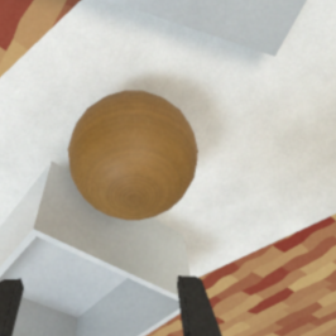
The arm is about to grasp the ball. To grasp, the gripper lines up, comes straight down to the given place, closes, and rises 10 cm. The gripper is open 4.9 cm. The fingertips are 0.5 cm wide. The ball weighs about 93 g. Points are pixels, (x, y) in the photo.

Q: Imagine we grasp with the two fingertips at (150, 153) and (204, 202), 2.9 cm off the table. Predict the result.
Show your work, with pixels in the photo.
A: Way in: a finger hits the ball at (143, 194).
Answer: A finger hits the ball on the way in.
